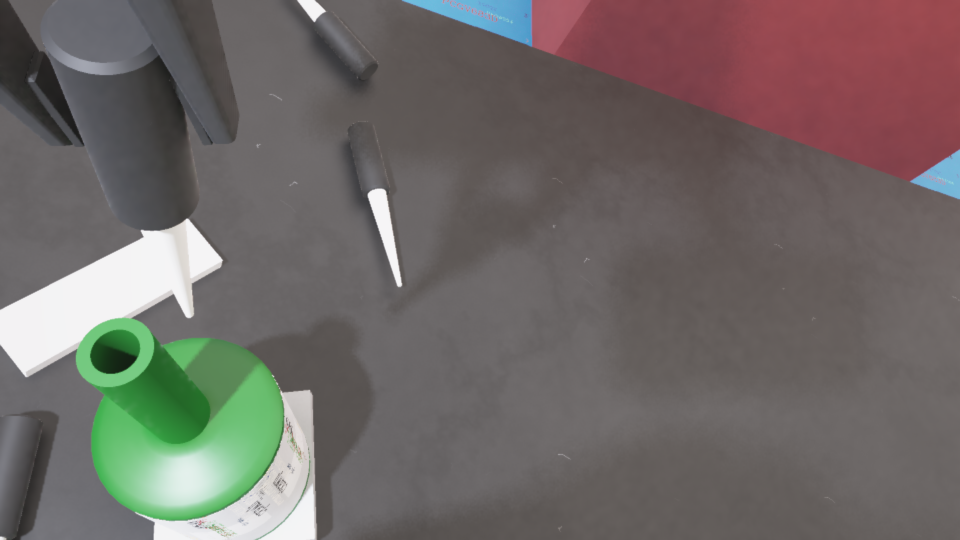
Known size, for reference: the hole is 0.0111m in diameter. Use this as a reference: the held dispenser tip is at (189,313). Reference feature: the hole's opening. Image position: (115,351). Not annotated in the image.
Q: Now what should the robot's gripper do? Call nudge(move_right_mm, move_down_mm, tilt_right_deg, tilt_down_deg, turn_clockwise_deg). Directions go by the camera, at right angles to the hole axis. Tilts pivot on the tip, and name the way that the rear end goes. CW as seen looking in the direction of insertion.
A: nudge(-16.5, 8.3, -9, 0, 0)

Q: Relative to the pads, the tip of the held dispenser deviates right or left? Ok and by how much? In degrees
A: left, 12°

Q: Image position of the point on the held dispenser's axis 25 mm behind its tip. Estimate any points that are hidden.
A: (175,267)

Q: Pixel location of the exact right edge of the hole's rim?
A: (139,352)

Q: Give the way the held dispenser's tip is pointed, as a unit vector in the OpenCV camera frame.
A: [-0.23, 0.44, 0.87]

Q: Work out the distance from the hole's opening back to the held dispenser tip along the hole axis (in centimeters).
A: 0.4 cm

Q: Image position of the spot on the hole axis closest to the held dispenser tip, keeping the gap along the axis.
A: (108,345)

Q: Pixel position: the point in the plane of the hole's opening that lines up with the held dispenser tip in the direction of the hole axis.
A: (194,320)
